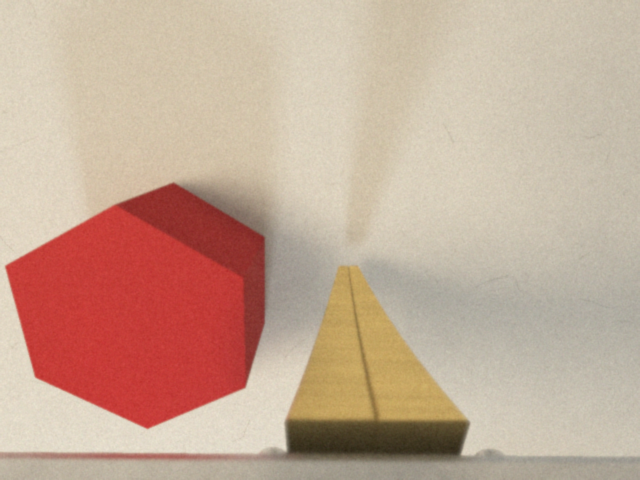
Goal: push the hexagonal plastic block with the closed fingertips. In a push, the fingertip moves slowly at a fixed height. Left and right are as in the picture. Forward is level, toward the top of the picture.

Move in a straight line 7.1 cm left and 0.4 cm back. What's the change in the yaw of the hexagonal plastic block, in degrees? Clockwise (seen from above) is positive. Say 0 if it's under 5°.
0
